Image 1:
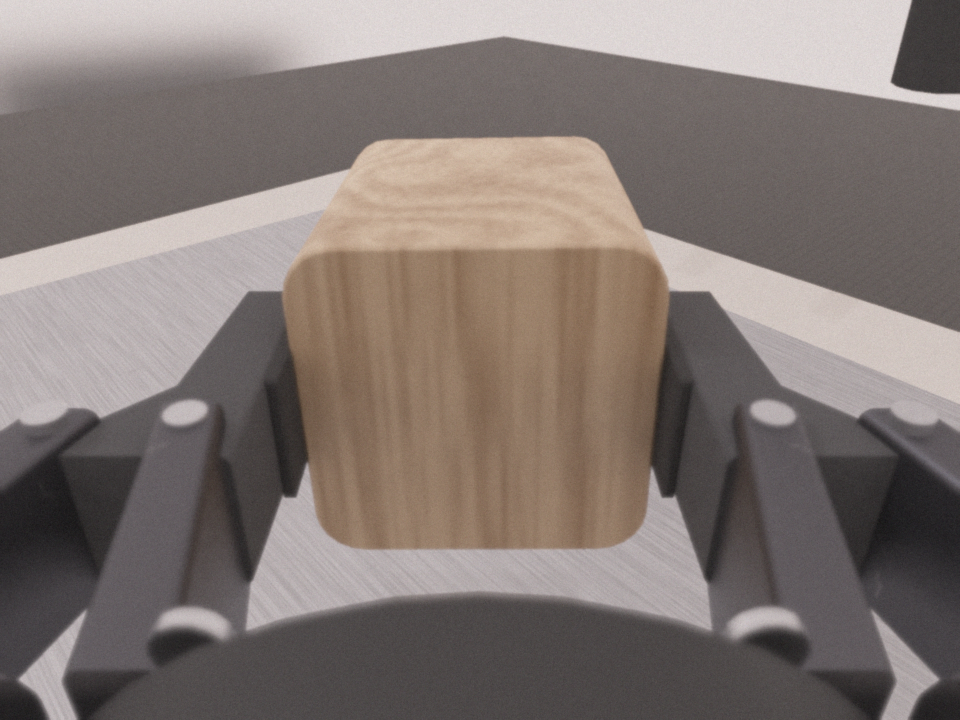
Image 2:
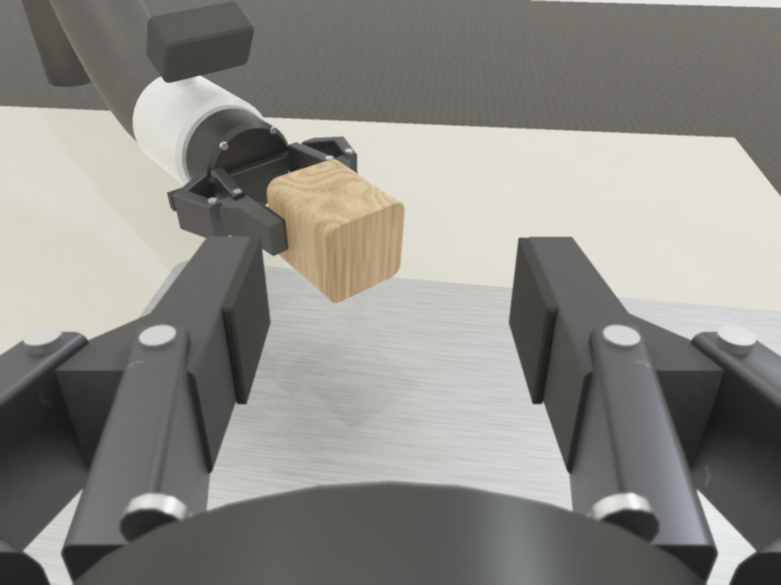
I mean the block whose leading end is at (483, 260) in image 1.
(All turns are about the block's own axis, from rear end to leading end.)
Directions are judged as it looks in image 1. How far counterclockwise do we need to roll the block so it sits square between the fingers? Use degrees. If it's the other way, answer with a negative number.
-1
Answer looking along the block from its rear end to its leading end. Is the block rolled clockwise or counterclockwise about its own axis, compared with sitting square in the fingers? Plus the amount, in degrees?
counterclockwise, 1°
